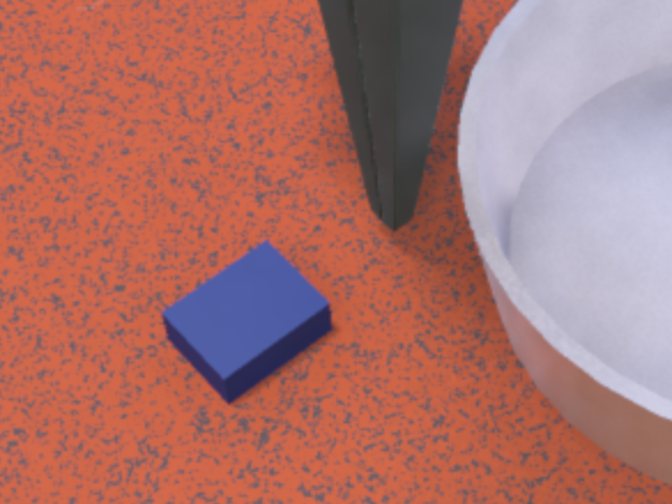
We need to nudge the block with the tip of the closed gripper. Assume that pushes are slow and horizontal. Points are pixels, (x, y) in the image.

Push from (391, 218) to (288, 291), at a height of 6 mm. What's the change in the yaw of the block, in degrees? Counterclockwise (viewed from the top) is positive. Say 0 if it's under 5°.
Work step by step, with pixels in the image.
In the image, it goes mostly left.
The center of mass is at (248, 321).
The push's line passes through the center of mass.
Pushing left, through the center of mass, slides it with almost no turn.
Answer: 0
